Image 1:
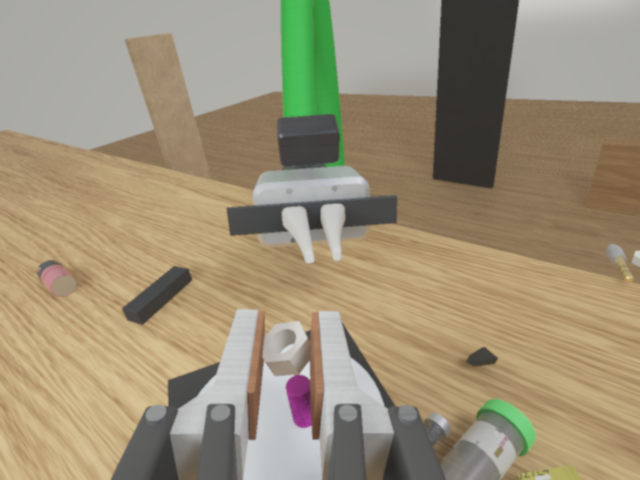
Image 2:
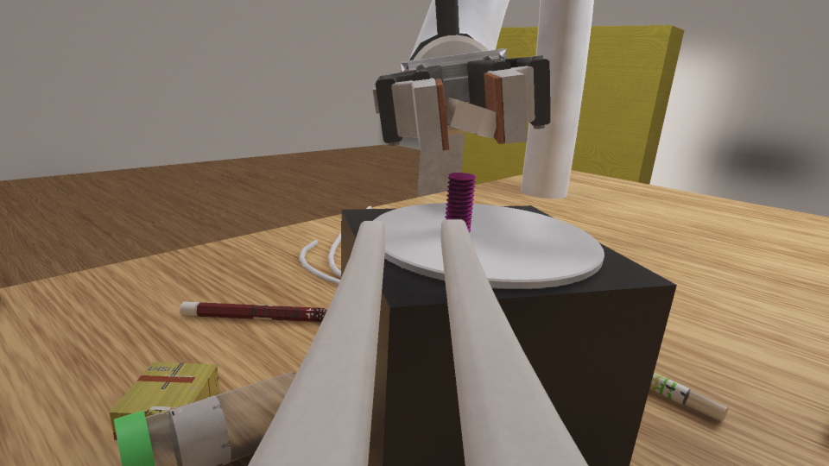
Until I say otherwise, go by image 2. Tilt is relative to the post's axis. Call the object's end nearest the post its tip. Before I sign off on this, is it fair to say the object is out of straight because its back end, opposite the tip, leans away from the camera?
Yes
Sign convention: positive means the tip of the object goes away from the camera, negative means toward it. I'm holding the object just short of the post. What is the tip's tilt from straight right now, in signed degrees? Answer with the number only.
-4.3
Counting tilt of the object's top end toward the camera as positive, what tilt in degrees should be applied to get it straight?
4.3°
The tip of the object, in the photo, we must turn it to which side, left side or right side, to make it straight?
right
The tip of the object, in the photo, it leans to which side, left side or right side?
left
